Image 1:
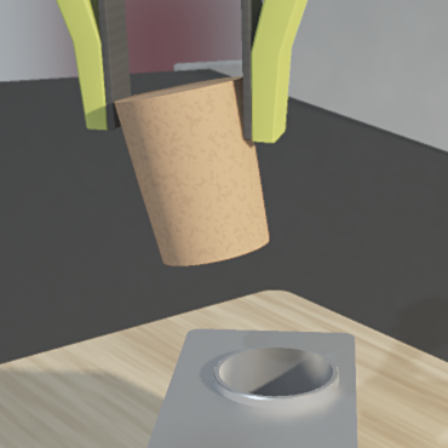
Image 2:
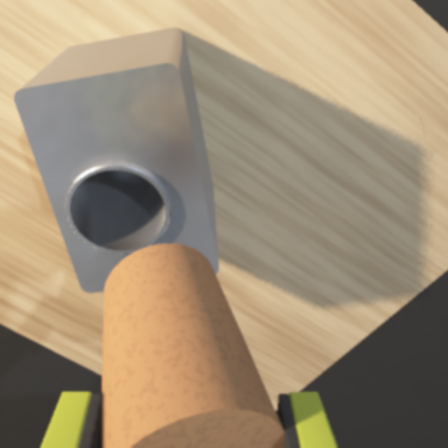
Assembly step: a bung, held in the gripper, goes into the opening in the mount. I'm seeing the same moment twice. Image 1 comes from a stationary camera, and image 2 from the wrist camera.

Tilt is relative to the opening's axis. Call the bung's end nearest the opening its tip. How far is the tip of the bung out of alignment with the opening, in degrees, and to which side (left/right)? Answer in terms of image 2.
13 degrees, left
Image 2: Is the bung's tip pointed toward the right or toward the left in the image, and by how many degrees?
Toward the left, 13°
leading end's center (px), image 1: (216, 249)
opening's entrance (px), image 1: (276, 370)
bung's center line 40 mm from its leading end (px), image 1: (184, 110)
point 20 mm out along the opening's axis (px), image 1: (276, 309)
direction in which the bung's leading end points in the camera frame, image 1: [0.18, 0.93, 0.32]
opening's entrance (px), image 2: (117, 211)
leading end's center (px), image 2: (160, 287)
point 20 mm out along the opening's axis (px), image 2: (107, 248)
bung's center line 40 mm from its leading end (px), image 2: (191, 439)
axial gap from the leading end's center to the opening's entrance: 37 mm
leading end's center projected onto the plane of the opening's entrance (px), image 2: (168, 211)
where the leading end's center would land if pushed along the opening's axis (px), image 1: (218, 364)
